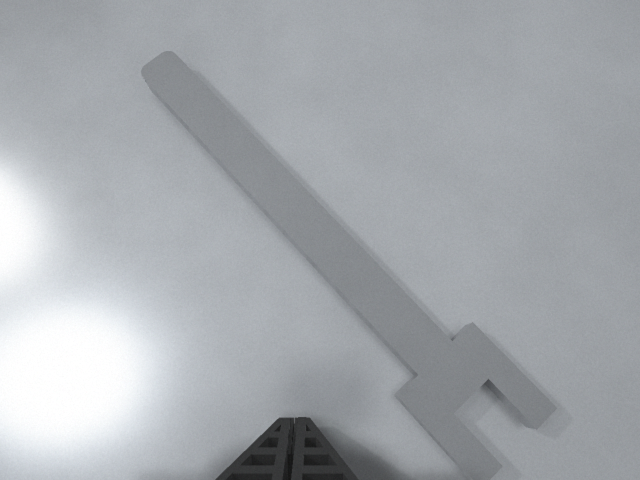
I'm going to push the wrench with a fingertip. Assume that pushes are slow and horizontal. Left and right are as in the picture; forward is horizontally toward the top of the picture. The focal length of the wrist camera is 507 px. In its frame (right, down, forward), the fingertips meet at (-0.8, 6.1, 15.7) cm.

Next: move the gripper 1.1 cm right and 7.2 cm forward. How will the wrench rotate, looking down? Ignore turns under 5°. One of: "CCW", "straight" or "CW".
straight

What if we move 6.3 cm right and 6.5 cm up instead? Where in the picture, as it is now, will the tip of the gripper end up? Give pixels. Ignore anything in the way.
(610, 465)

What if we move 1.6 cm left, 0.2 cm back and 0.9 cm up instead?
(239, 444)

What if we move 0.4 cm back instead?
(294, 448)
